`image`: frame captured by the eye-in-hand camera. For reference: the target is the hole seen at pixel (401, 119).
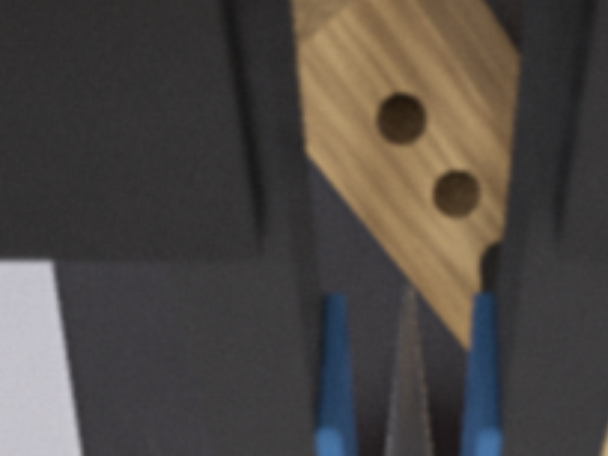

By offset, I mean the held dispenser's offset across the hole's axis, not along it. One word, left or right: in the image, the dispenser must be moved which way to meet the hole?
left
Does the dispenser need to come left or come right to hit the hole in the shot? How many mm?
Left, 1.2 mm
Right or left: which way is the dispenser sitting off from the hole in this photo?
right
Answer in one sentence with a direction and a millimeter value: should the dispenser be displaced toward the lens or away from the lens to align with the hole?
It should be displaced 15.7 mm toward the lens.
